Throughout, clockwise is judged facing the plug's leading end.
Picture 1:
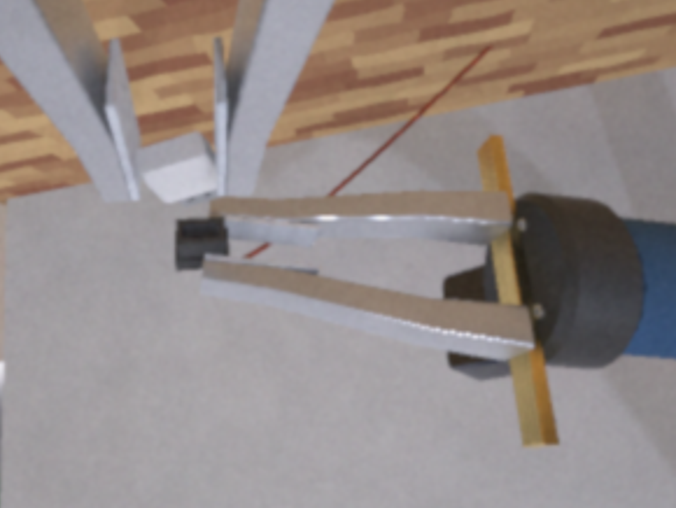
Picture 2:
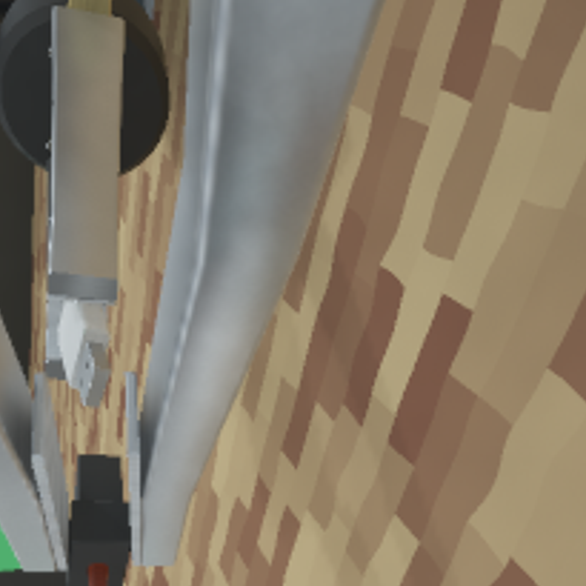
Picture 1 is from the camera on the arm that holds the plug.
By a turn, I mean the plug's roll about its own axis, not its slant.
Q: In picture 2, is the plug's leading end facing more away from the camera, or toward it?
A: toward

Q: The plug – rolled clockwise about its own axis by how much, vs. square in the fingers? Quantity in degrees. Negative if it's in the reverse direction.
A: 12

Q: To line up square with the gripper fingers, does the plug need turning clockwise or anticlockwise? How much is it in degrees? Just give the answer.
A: anticlockwise, 12°
